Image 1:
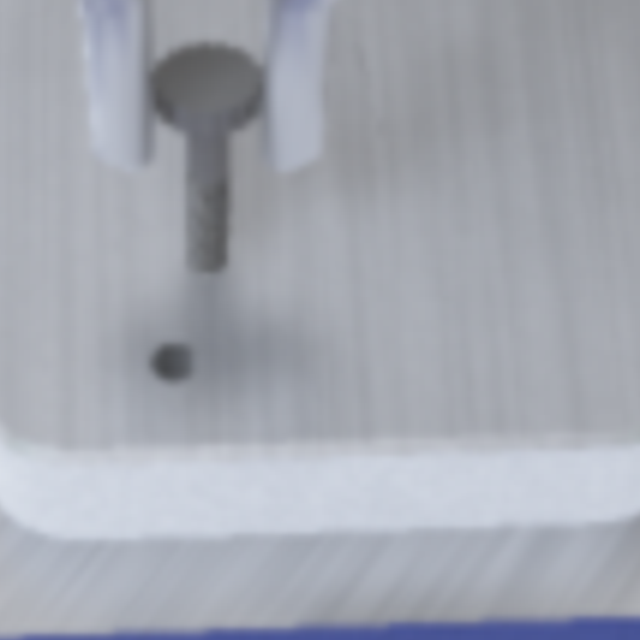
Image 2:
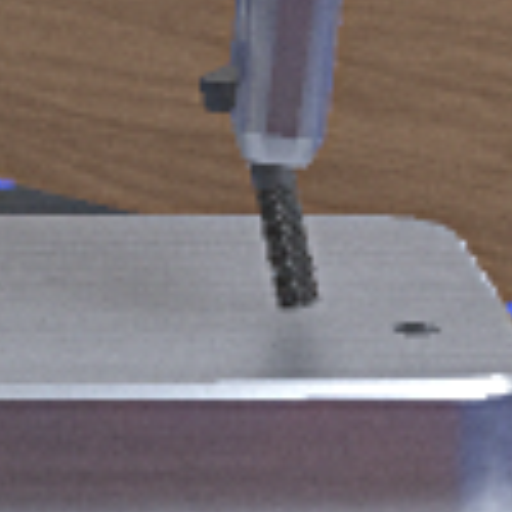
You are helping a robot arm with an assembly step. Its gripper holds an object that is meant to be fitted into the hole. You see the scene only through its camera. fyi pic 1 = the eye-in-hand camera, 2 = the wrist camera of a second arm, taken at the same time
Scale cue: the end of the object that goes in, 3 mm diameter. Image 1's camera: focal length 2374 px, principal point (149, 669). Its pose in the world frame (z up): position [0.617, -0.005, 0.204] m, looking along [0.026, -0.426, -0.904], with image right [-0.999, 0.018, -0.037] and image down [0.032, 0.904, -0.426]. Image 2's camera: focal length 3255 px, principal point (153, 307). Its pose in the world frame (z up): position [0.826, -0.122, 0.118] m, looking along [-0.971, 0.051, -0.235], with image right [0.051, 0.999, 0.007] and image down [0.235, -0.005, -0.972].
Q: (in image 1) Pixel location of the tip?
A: (207, 261)

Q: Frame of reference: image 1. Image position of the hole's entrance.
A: (173, 362)

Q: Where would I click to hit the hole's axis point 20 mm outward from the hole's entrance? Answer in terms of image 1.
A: (164, 185)

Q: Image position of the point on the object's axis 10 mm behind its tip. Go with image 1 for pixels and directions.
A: (207, 150)

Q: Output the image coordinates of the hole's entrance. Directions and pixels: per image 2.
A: (415, 329)

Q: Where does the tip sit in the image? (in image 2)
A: (298, 304)

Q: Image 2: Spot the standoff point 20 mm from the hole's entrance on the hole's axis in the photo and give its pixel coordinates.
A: (423, 28)

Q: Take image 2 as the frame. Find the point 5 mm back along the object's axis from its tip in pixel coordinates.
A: (284, 231)

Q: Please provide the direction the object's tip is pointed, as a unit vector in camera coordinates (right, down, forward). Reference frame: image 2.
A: [0.20, 0.96, 0.22]

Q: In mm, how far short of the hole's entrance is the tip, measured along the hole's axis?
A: 1.1 mm

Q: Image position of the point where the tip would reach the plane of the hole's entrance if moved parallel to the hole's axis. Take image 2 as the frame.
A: (298, 320)

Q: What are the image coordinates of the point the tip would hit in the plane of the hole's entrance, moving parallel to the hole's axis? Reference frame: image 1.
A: (207, 270)

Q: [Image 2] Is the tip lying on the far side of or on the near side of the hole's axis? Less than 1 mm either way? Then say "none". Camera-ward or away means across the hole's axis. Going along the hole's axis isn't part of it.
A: Far side

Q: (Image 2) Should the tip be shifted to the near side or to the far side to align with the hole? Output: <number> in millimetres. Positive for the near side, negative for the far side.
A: 1.6

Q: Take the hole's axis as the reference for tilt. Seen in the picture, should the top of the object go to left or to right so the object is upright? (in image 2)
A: right

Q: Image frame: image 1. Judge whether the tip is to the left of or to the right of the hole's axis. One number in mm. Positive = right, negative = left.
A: 2.6
